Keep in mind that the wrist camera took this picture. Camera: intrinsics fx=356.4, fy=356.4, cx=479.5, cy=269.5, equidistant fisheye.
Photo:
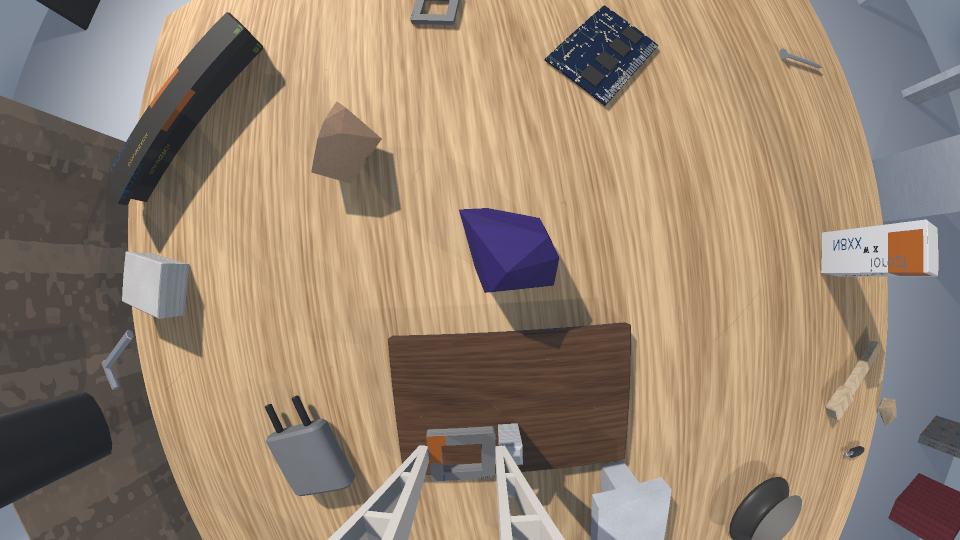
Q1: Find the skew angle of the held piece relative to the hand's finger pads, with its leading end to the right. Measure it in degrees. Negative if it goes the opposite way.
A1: -5
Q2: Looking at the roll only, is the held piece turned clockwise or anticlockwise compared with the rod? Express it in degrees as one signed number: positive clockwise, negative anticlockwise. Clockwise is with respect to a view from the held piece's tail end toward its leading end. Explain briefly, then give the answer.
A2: Across its leading end, its midline runs from [429, 452] to [494, 449]
Matched to the rod, that would run from [429, 453] to [494, 448]
So it's rolled about 2° clockwise
So: 2
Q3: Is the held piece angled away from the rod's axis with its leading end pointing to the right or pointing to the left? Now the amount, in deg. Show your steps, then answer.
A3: Leading end at [461, 451]
10 mm back along its center line: [463, 470]
If it were straight, that would be at [460, 464]
The difference has a component of 2.9 px to the right
At about 2.92 px/mm, that's 2.9 / 2.92 = 1.0 mm
Its tail end leans asin(1.0 / 10) = 6° that way, so its leading end points to the left
So: 6 degrees left
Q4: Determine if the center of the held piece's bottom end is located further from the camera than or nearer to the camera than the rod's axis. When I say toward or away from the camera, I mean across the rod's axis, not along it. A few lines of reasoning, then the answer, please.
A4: Leading end at [461, 451], rod at [511, 457]
Gap along the axis ≈ 4.2 mm
Pushed straight on, it lands at [462, 446]
Its miss has a component of 12.0 px nearer to the camera
Scale that way ≈ 2.22 px/mm
Offset = 12.0 / 2.22 = 5.4 mm
So: nearer
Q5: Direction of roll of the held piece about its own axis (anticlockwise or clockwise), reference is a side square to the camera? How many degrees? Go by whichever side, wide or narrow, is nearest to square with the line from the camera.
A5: 0 degrees
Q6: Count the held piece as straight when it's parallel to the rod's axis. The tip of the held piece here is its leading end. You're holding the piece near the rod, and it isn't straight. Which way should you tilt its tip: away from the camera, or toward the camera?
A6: away
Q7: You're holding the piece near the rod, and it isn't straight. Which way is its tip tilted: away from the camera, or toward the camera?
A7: toward
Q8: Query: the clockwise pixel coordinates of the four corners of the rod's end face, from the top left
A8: [503, 451], [519, 449], [519, 463], [503, 464]
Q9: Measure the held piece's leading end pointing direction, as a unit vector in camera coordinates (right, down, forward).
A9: [-0.09, -0.25, 0.96]
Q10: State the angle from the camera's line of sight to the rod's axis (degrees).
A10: 30
